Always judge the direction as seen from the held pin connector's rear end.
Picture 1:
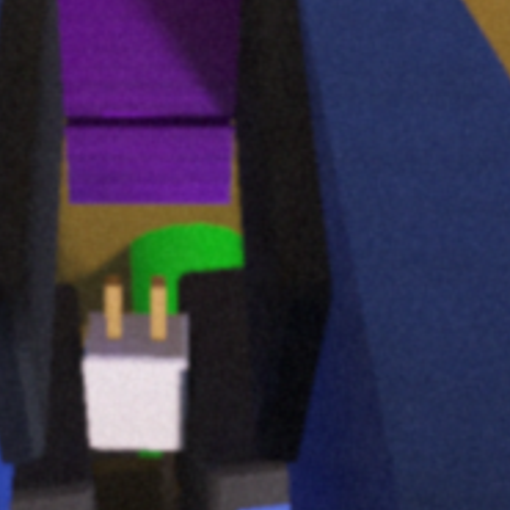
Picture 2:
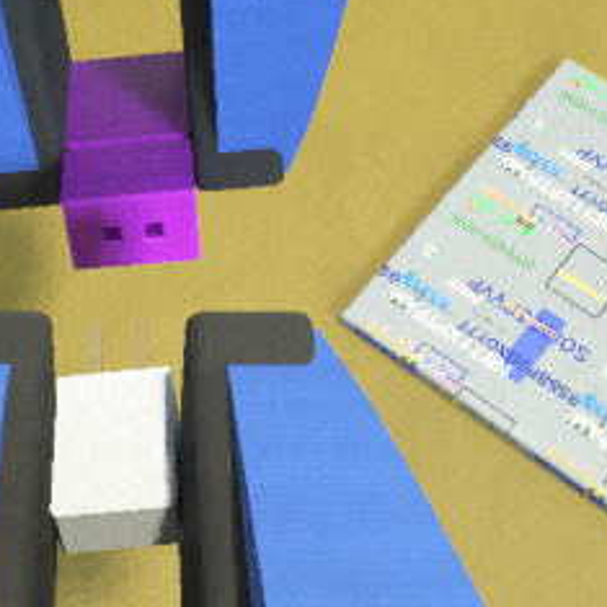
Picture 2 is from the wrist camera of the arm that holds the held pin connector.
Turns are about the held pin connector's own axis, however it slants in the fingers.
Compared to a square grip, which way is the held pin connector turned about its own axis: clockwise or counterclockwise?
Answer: counterclockwise
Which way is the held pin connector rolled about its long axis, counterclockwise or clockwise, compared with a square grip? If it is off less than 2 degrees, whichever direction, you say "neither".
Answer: counterclockwise
